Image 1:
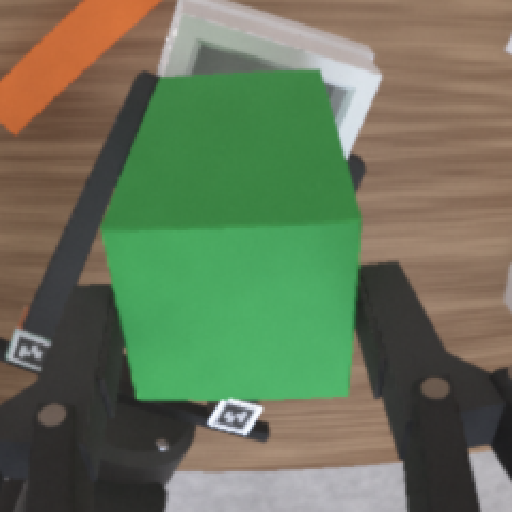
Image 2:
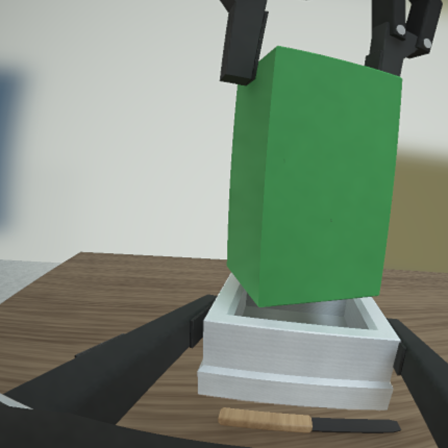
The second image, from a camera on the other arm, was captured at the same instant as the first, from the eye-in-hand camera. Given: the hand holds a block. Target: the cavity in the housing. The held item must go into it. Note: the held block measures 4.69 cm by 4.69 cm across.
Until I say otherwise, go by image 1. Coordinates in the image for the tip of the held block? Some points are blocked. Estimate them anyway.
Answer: (244, 144)
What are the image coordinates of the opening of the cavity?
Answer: (251, 138)
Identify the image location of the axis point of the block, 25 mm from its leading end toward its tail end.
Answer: (243, 184)
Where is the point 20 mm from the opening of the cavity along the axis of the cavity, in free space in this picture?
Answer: (254, 167)
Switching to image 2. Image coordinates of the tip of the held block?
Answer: (297, 281)
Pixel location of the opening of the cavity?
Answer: (301, 297)
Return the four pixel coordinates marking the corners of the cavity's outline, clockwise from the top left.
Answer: (248, 274), (349, 285), (372, 327), (233, 313)
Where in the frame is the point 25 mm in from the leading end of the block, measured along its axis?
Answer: (301, 218)
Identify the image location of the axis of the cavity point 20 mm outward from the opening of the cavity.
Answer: (307, 249)
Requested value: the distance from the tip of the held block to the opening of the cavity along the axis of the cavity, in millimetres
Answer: 6.6
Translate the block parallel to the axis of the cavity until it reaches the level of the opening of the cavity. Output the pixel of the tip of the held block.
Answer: (295, 296)
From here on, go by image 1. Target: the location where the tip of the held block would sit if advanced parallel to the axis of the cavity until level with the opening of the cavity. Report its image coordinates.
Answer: (243, 135)
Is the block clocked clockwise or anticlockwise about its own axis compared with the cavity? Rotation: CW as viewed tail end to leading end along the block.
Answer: Anticlockwise
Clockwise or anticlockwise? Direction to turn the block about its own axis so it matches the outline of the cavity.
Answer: Clockwise
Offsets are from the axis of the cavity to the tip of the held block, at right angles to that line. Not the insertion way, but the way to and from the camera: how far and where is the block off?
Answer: 1.3 mm too close to the camera
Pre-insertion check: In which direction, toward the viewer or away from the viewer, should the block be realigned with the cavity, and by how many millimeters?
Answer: Away from the viewer, 1.3 mm
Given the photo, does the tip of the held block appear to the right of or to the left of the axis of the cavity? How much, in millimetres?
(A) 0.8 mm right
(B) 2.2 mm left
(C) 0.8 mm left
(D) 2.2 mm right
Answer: B
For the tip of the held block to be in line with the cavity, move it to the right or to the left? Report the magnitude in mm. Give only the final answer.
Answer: 2.2 mm right
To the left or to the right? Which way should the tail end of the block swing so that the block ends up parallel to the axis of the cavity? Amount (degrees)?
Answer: 3.4° right
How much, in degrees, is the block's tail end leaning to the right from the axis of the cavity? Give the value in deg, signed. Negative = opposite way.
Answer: -3.4
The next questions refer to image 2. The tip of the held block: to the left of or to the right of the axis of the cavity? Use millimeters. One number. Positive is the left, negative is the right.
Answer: 2.5
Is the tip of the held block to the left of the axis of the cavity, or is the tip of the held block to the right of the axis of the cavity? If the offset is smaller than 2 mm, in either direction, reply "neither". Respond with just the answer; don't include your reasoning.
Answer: Left
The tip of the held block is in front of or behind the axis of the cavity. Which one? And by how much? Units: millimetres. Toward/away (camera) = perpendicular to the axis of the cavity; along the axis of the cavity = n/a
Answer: 0.1 mm behind
